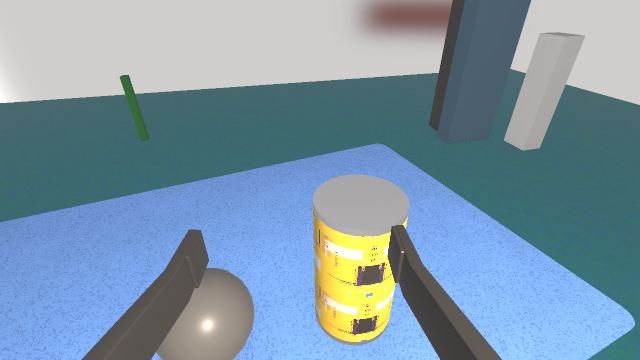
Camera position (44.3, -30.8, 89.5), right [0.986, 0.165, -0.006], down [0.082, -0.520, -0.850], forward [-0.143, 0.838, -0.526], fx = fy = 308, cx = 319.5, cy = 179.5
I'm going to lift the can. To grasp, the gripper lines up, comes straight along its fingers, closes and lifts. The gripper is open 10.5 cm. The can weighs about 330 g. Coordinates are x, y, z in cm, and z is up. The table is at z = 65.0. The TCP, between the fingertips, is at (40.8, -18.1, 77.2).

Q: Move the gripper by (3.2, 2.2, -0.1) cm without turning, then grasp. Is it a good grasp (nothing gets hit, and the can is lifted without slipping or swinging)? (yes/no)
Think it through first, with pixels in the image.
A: Open fingertips: (271, 226) and (440, 223)
Their height above the table: 12.1 cm
Way in: clear.
The fingers overlap it by 0.6 cm from their tips.
They meet a corner or a slope.
That's too steep for friction to hold.
Answer: no

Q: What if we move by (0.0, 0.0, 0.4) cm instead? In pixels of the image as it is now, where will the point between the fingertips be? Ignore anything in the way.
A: (297, 238)

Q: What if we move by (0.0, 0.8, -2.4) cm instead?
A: (302, 262)

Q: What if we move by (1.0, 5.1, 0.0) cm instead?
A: (328, 194)

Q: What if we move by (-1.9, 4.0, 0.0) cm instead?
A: (283, 200)

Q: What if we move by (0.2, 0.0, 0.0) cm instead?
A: (301, 243)

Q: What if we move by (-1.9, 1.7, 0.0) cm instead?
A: (274, 220)

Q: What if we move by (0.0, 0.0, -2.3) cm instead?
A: (299, 270)

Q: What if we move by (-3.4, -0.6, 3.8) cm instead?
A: (226, 188)
